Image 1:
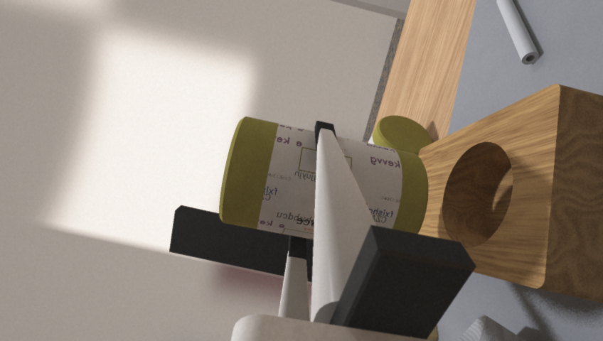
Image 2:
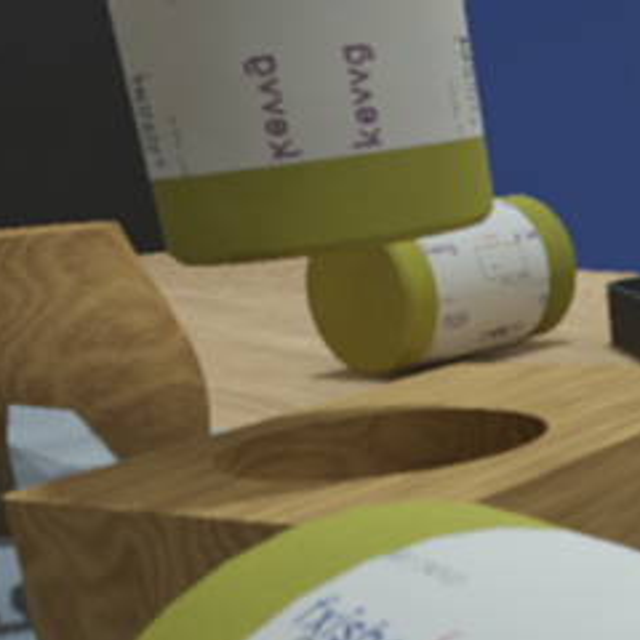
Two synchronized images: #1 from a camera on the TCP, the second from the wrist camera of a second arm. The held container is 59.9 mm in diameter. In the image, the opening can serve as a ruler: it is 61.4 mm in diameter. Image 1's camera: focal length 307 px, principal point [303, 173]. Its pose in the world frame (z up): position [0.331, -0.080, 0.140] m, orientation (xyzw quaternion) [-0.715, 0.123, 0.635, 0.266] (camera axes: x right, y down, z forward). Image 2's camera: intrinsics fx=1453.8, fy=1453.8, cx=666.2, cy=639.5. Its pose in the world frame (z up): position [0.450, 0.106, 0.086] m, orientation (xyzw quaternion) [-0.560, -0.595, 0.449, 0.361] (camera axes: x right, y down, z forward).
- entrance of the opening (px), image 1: [471, 194]
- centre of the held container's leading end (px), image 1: [402, 203]
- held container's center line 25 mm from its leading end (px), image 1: [362, 195]
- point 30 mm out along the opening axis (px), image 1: [421, 182]
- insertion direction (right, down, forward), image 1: [0.97, 0.23, 0.05]
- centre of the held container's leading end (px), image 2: [336, 241]
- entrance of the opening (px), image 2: [383, 441]
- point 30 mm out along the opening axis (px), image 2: [359, 274]
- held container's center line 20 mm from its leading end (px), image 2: [314, 128]
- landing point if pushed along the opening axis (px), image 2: [363, 428]
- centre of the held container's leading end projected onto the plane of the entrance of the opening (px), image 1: [459, 216]

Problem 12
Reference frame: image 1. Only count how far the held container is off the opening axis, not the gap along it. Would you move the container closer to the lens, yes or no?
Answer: Yes

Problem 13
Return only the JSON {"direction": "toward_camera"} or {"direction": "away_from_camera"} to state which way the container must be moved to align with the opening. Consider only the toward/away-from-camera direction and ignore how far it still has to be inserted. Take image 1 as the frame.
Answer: {"direction": "toward_camera"}

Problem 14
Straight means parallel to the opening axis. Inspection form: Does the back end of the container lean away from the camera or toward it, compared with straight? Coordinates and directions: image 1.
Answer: The back end leans 3° toward the camera.

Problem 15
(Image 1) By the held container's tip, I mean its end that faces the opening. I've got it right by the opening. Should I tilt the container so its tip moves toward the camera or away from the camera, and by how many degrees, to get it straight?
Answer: Tip toward the camera, 3°

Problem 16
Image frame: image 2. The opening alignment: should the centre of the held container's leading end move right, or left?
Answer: right

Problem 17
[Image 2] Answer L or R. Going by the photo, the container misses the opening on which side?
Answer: L

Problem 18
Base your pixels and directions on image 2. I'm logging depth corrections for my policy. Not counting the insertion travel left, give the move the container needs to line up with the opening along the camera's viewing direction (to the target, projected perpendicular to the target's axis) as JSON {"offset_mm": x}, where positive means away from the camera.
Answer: {"offset_mm": -15}
